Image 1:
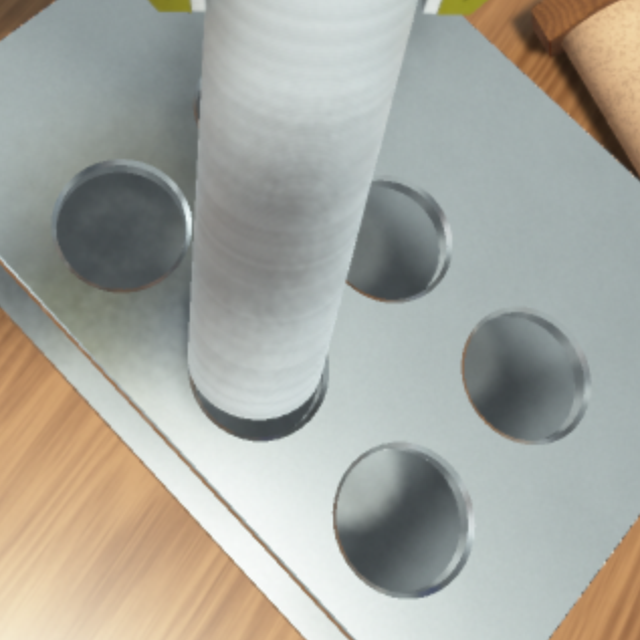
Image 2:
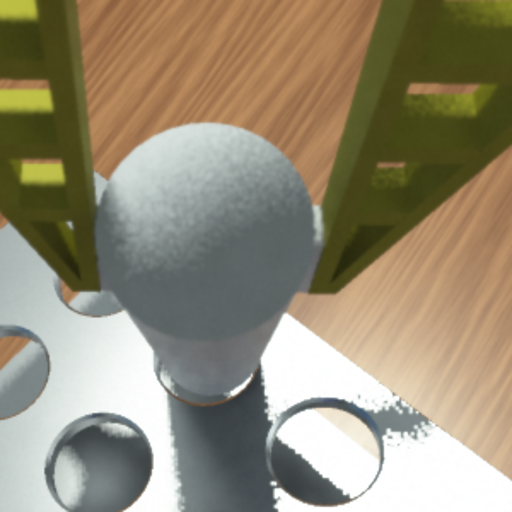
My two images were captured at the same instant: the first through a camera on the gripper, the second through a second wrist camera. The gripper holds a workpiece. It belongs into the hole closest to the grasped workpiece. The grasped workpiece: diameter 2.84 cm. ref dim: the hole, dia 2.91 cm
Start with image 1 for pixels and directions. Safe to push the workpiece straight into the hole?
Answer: Not yet. Swing the workpiece's tail end 5° right and 19° down in the image, pivoting on its tip. Move the workpiece 0.002 m right and 0.001 m down in the image. Then push it straight in.

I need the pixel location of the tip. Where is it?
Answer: (255, 356)

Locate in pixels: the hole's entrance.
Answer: (259, 367)

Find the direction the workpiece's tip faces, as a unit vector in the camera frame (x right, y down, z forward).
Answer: [-0.07, 0.66, 0.75]

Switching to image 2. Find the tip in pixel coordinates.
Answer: (210, 344)

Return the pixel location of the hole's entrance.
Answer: (205, 355)

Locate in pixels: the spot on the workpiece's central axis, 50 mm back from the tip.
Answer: (209, 317)

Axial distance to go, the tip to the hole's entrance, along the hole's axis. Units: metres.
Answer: 0.008 m

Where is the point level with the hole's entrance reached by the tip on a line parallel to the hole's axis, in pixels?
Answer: (214, 356)

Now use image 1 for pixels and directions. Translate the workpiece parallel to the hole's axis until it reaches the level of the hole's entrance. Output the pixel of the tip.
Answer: (248, 363)

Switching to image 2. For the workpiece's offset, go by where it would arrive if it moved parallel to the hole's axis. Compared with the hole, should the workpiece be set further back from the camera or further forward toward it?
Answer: Further back

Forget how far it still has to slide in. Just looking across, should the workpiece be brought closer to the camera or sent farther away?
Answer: farther away
